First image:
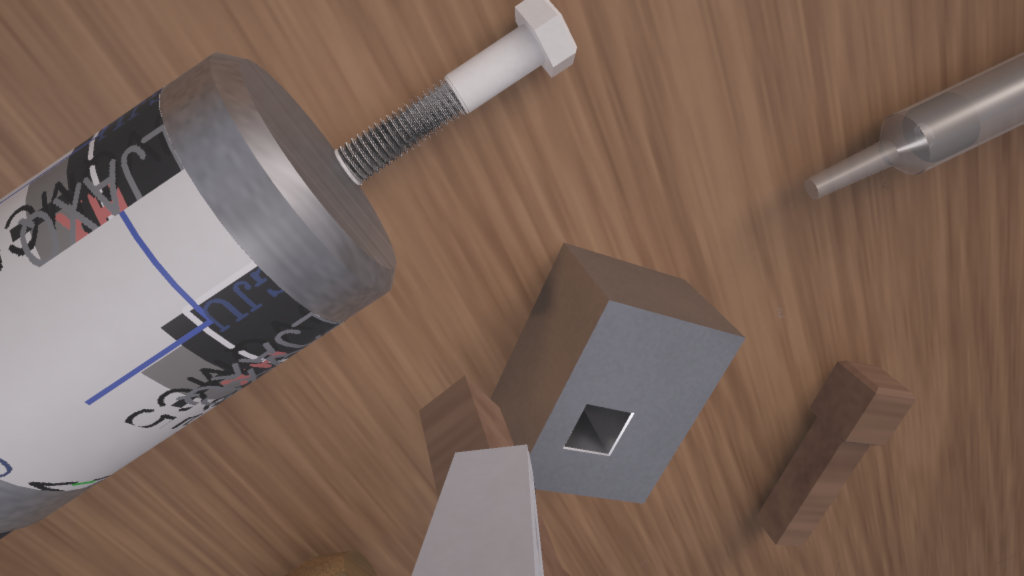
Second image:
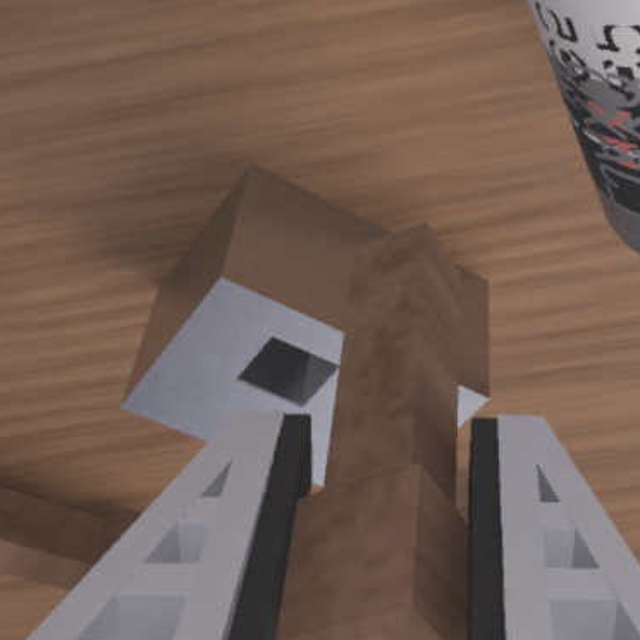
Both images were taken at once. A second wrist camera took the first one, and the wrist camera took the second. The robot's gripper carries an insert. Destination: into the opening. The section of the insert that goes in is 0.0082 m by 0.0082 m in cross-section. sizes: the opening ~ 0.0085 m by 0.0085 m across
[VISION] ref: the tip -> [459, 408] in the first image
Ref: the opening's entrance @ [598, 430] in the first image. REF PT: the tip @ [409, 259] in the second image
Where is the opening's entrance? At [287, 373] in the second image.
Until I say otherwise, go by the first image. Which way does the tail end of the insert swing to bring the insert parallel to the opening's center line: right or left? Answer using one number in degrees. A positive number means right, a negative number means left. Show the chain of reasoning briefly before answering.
Tip at [459, 408]
10 mm back along its center line: [474, 456]
If it were straight, that would be at [474, 456]
The difference has a component of 0.0 px right
At about 7.82 px/mm, that's 0.0 / 7.82 = 0.0 mm
Its tail end leans asin(0.0 / 10) = 0° that way
Answer: 0
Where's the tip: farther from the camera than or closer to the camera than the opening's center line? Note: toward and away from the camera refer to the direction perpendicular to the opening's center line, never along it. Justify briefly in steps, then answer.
The first image: tip at [459, 408], opening at [598, 430]
The second image: tip at [409, 259], opening at [287, 373]
Let g be the gap along the axis, d the offset away from the first image's camera, and s the offset to the right in the first image
s ≈ -17.6 mm
In the first image it looks -12.0 mm out along the axis: 0.72 g + 0.69 d + 0.08 s = -12.0
In the second image it looks 10.3 mm across the axis (right is positive): -0.94 d + 0.35 s = 10.3
Solving: g = 2.1 mm, d = -17.5 mm
Answer: Closer
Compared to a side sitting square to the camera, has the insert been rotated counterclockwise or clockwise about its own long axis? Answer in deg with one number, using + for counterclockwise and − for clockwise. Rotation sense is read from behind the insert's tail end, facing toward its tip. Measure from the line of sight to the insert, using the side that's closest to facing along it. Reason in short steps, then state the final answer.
Across its tip, its midline runs from [437, 425] to [482, 390]
Square to the camera, that would run from [431, 417] to [487, 399]
So it's rolled about 25° counterclockwise
Answer: 25
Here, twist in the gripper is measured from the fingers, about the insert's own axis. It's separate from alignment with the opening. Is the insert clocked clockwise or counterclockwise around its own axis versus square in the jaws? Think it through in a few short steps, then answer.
Across its tip, its midline runs from [437, 425] to [482, 390]
Square in the fingers, that would run from [431, 416] to [487, 399]
So it's rolled about 27° counterclockwise
Answer: Counterclockwise
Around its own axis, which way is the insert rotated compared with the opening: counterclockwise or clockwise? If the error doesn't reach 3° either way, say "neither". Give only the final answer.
Clockwise
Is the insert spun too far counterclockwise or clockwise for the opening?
Clockwise
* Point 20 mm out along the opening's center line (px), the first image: [653, 527]
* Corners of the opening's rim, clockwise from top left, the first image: [587, 405], [632, 414], [609, 454], [564, 447]
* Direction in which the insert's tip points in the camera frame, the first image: [-0.25, -0.47, 0.85]
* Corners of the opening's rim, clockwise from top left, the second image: [272, 337], [337, 366], [301, 406], [236, 379]
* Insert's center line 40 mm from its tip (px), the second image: [381, 613]
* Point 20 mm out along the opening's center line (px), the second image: [260, 521]
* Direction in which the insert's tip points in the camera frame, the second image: [-0.03, -0.61, 0.79]
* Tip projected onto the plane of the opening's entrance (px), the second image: [410, 245]
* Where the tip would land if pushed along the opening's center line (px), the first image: [456, 399]
